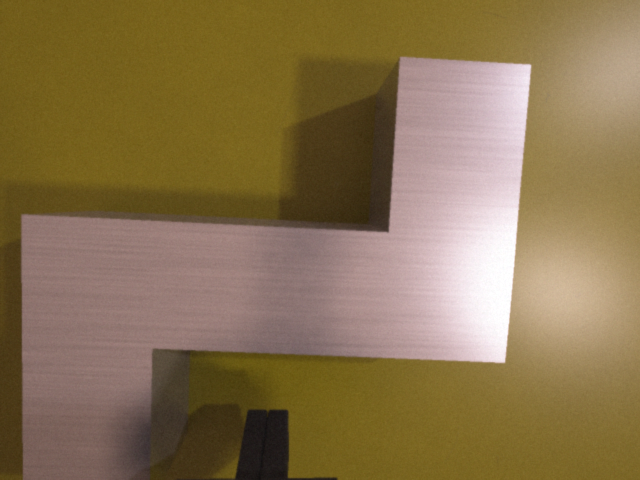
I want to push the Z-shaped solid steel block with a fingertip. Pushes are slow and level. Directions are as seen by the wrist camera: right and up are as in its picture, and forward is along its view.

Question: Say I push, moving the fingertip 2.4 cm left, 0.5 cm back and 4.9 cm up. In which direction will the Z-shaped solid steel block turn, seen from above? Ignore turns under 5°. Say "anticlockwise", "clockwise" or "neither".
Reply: clockwise

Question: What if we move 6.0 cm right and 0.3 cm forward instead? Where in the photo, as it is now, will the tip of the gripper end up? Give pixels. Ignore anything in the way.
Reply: (491, 427)

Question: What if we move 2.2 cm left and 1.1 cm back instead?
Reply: (171, 452)
